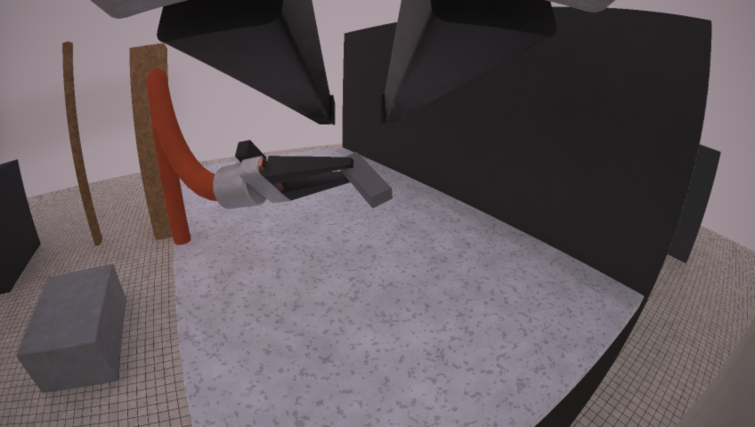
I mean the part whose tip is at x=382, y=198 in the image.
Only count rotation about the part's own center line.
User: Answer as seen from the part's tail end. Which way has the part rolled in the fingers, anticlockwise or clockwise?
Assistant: Anticlockwise
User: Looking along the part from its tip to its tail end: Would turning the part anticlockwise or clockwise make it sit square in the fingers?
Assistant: Anticlockwise
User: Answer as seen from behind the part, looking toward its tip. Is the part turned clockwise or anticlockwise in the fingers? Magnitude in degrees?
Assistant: Anticlockwise, 19°
